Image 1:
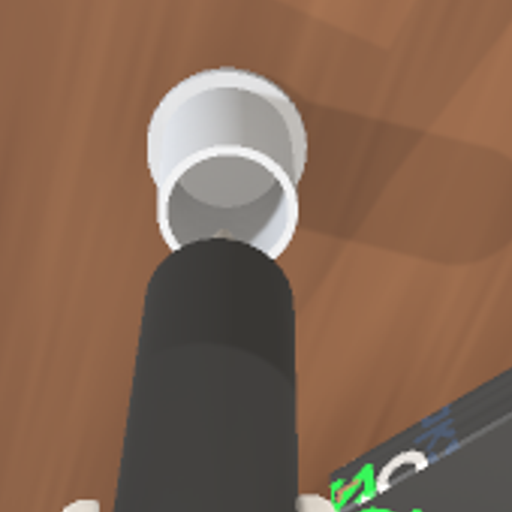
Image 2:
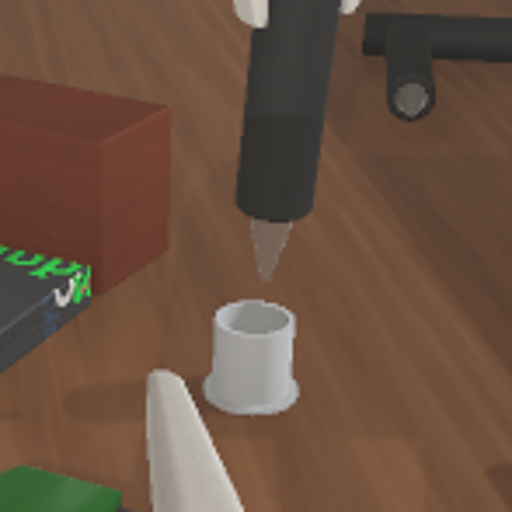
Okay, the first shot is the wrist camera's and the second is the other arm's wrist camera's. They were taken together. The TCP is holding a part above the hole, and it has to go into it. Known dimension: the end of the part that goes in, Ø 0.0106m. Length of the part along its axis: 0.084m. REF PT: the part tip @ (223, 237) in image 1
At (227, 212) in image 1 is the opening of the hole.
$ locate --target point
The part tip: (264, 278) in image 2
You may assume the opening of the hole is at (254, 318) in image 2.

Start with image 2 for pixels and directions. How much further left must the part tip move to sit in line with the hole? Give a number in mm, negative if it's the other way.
2
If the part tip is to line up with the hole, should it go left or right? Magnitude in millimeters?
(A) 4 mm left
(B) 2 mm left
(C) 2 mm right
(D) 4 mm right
B
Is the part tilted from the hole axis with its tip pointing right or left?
left
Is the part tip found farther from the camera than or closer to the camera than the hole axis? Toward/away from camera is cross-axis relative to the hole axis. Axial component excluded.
closer
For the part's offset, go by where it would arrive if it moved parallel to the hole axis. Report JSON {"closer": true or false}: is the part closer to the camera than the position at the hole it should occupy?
{"closer": true}
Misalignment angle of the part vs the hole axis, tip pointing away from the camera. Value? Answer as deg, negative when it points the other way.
1
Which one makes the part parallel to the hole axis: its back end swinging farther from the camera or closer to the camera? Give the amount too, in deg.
farther, 1°
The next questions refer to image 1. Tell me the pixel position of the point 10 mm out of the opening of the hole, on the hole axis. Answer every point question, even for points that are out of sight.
(228, 251)
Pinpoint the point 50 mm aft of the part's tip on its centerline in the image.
(209, 473)
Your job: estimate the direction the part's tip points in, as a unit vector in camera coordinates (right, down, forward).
[0.03, -0.65, 0.76]
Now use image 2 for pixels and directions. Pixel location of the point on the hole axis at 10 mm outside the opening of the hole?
(257, 278)
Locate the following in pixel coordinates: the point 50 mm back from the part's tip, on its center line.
(291, 55)
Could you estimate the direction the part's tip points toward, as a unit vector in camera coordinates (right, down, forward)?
[-0.04, 0.82, 0.57]
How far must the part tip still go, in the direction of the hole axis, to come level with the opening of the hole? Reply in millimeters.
11 mm
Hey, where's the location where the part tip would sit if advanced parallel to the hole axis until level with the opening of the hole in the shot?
(261, 322)
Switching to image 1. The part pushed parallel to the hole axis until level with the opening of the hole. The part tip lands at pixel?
(223, 195)
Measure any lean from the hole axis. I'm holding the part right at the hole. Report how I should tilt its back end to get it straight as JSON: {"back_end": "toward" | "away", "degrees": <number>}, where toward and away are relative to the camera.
{"back_end": "away", "degrees": 3}
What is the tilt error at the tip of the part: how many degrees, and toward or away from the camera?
3° away from the camera
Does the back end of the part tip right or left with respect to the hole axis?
left
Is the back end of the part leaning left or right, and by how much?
Left, 2°
